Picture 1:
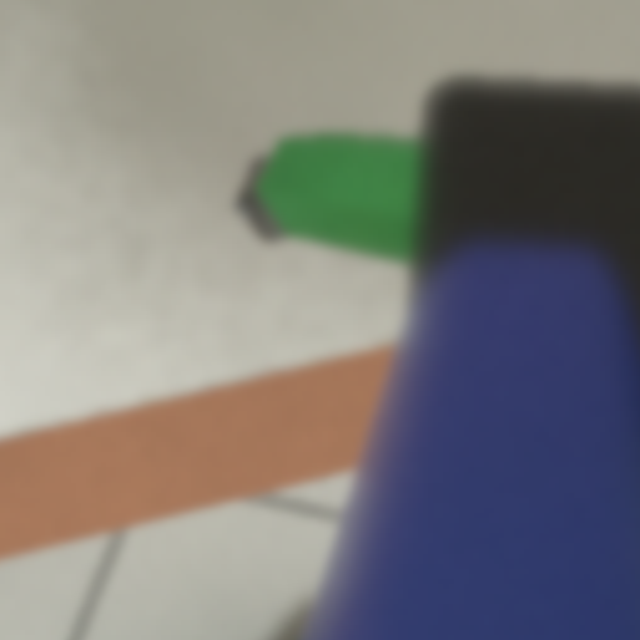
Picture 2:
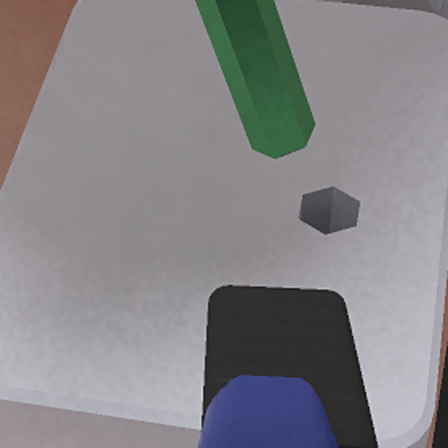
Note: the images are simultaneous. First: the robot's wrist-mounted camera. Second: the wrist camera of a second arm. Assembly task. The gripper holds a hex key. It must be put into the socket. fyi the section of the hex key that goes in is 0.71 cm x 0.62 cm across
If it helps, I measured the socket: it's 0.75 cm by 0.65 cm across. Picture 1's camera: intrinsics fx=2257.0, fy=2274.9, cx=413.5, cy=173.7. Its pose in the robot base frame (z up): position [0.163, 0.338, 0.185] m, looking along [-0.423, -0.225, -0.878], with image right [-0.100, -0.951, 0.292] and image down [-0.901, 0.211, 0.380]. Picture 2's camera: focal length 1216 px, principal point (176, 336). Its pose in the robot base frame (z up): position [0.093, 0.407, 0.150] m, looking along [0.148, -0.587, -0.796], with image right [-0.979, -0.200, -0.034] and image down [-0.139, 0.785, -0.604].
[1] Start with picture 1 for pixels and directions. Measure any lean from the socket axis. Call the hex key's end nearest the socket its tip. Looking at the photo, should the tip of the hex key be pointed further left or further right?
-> It should be pointed further right.
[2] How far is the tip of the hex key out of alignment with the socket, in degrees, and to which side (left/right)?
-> 3 degrees, left
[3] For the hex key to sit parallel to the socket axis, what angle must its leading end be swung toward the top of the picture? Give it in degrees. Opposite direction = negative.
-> 20
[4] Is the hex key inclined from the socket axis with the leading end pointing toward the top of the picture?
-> no
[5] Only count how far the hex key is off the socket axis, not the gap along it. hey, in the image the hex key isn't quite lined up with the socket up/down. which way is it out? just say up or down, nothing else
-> up
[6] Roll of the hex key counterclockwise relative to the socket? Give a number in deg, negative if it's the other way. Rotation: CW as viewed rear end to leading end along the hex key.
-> -8
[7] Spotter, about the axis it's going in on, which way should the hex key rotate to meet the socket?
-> Counterclockwise
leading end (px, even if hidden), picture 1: (309, 183)
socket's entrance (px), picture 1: (286, 195)
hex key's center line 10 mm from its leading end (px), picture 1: (357, 191)
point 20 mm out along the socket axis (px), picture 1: (368, 326)
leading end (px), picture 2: (284, 140)
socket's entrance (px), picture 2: (329, 210)
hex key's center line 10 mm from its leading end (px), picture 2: (256, 61)
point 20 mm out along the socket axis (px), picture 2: (342, 71)
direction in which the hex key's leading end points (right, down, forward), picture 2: [0.34, 0.68, 0.65]
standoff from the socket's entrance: 10.3 mm
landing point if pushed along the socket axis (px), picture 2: (281, 207)
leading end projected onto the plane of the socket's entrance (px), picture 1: (270, 123)
